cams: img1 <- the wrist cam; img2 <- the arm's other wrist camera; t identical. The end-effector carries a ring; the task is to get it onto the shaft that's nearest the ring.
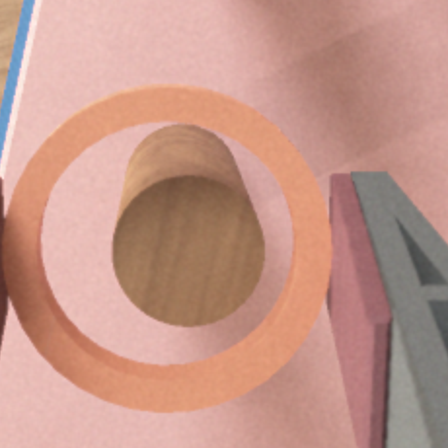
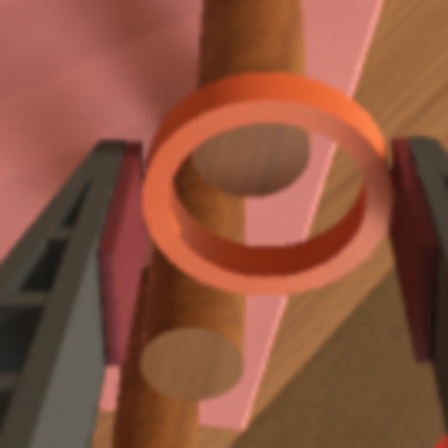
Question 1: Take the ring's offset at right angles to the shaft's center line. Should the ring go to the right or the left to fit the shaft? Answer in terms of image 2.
It should go to the left.

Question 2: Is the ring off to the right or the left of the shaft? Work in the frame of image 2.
It's off to the right.

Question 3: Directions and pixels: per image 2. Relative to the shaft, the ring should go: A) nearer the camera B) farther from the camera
A

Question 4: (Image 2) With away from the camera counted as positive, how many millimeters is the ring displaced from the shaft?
1.4 mm

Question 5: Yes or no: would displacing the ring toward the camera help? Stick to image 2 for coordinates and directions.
Yes
